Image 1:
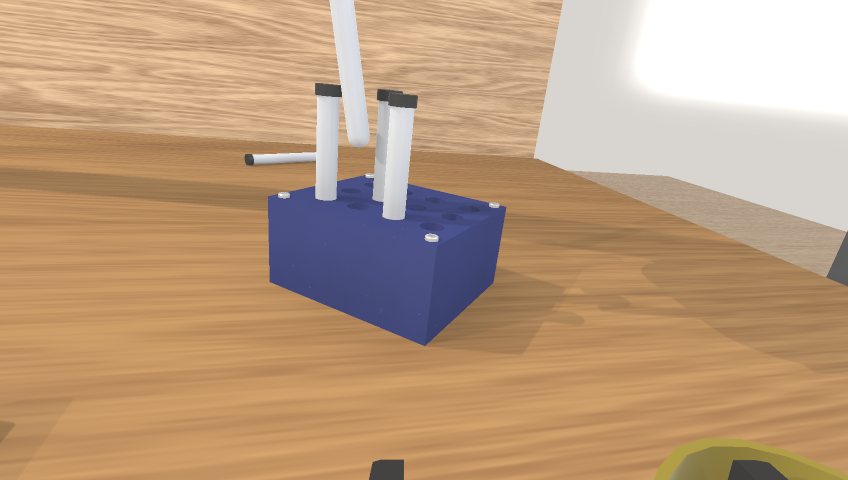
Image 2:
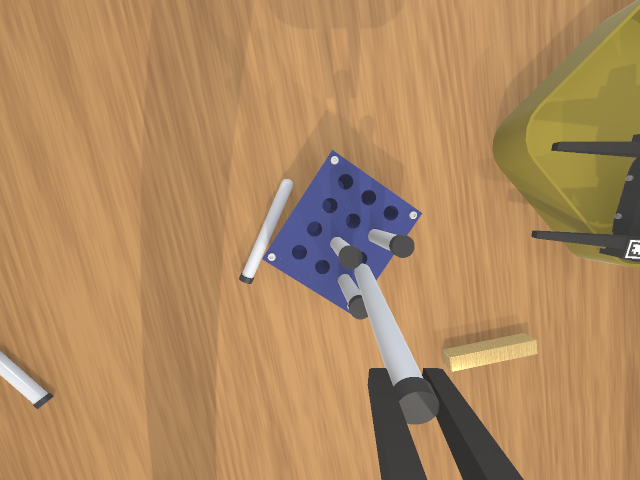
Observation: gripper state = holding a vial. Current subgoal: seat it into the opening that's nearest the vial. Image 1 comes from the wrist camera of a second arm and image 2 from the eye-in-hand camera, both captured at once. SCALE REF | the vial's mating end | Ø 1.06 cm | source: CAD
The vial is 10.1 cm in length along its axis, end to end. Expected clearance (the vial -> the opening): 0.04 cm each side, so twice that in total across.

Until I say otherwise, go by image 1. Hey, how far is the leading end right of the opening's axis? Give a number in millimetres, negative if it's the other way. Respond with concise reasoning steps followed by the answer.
Leading end at (360, 147), opening at (358, 206)
Gap along the axis ≈ 28.6 mm
Pushed straight in, it lands at (357, 203)
Its miss has a component of 1.2 px left
Scale that way ≈ 1.99 px/mm
Offset = 1.2 / 1.99 = 0.6 mm
=> -0.6
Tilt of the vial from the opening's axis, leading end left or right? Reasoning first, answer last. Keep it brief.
Leading end at (360, 147)
50 mm back along its center line: (346, 36)
If it were straight, that would be at (365, 36)
The difference has a component of 19.9 px left
At about 2.24 px/mm, that's 19.9 / 2.24 = 8.9 mm
Its back end leans asin(8.9 / 50) = 10° that way, so its leading end points right
=> right
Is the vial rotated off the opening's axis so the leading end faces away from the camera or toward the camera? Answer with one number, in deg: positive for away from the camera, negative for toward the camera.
-4
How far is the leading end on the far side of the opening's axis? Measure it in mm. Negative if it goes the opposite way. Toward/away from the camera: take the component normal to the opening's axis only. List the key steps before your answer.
Image 1: leading end at (360, 147), opening at (358, 206)
Image 2: leading end at (361, 268), opening at (360, 258)
Let g be the gap along the axis, d the offset away from image 1's camera, and s the offset to the right in image 1
s ≈ -0.6 mm
In image 1 it looks 29.1 mm out along the axis: 0.96 g + 0.29 d = 29.1
In image 2 it looks 4.8 mm out along the axis: 0.29 g - 0.68 d - 0.67 s = 4.8
Solving: g = 28.6 mm, d = 5.7 mm
=> 5.7
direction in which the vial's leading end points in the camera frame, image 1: [0.08, 0.95, 0.31]
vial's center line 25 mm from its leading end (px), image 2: (368, 286)
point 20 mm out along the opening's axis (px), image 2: (366, 264)
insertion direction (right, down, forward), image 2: [-0.07, -0.12, 0.99]
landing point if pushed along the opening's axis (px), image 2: (352, 260)
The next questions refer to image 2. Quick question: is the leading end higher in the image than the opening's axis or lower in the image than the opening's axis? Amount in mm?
lower, 0.9 mm
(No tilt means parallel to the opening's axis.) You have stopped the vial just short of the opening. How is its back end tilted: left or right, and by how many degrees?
Left, 3°
